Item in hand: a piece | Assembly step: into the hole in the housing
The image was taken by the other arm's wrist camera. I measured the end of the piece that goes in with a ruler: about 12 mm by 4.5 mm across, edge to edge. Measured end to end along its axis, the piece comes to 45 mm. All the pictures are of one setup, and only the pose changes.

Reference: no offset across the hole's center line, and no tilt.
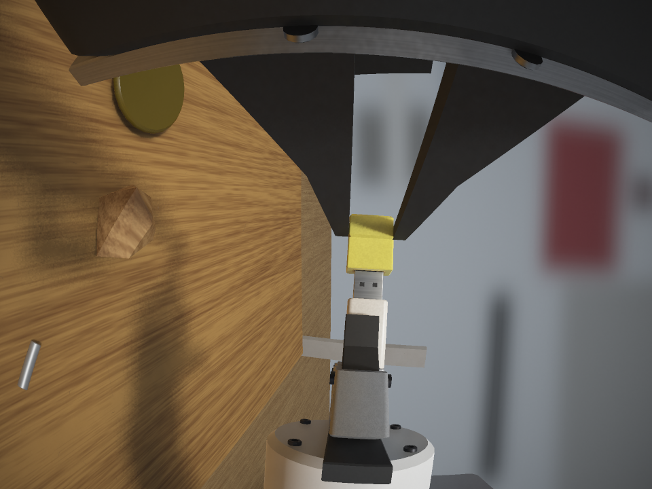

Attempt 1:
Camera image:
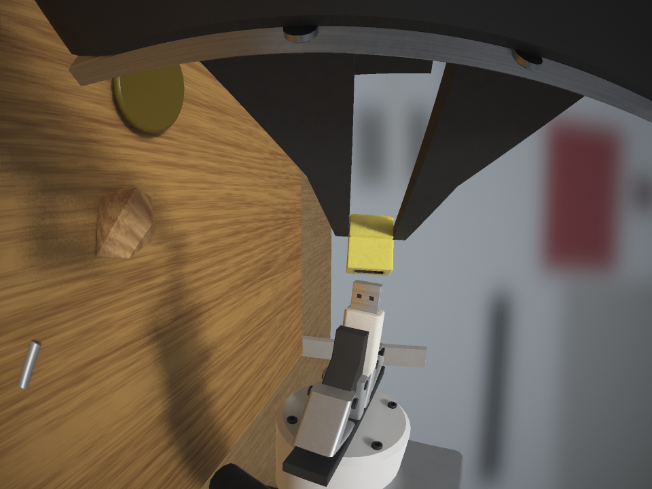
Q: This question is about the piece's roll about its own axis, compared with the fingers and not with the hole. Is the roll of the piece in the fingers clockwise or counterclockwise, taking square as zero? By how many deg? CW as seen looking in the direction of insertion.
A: 0°
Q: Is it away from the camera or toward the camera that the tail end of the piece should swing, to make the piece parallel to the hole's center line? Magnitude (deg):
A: 26° toward
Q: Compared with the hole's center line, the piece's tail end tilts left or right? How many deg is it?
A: 4° left
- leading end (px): (368, 282)
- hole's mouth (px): (368, 271)
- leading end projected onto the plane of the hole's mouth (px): (368, 271)

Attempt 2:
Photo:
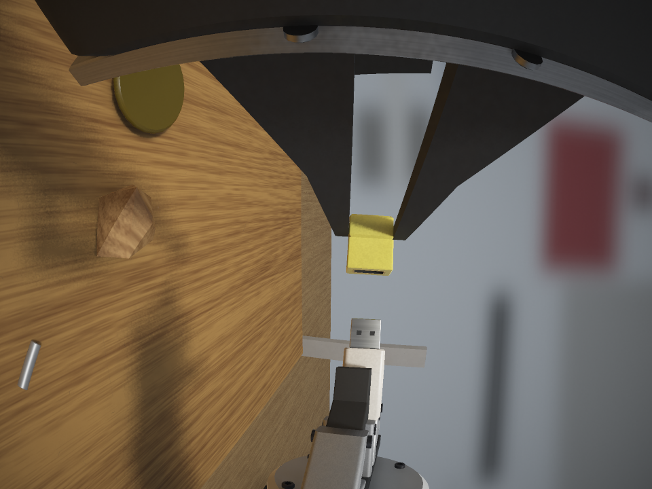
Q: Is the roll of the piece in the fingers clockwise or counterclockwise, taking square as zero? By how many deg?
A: 10° clockwise
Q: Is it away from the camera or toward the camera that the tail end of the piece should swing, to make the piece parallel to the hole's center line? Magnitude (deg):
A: 0°
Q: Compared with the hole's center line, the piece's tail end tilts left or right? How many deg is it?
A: 0°
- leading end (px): (366, 319)
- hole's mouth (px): (368, 271)
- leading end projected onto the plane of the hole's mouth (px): (368, 271)

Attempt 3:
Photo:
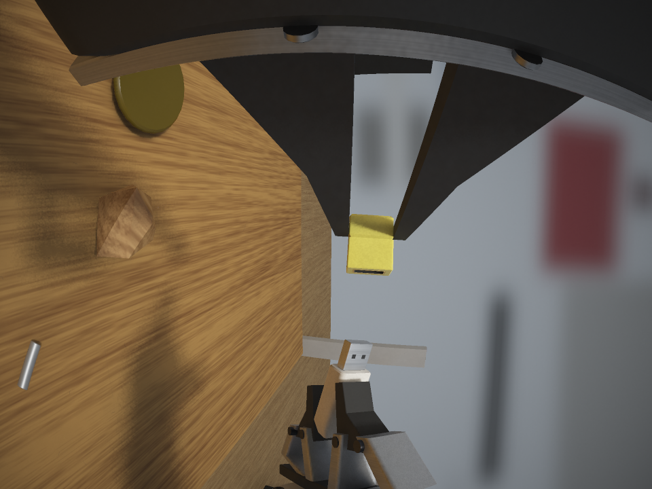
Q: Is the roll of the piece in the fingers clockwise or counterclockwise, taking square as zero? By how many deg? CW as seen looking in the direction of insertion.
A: 11° clockwise
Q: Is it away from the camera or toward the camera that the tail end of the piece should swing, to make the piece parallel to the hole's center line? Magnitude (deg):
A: 15° toward
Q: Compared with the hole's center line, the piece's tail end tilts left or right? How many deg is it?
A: 12° left
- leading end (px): (359, 341)
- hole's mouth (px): (368, 271)
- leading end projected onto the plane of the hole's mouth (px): (363, 271)

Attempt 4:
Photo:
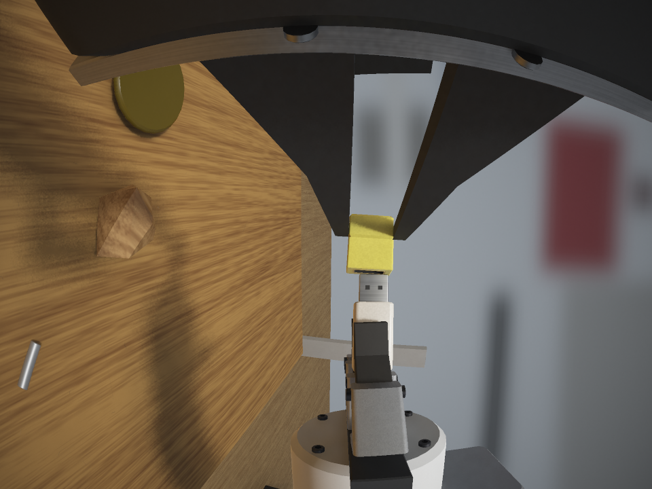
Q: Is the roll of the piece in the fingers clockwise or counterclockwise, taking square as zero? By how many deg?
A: 0°
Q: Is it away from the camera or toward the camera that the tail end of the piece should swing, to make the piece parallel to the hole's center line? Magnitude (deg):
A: 1° toward
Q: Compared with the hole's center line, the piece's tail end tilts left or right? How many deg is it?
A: 2° right
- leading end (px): (373, 275)
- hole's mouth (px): (368, 271)
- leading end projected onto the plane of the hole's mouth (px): (373, 273)
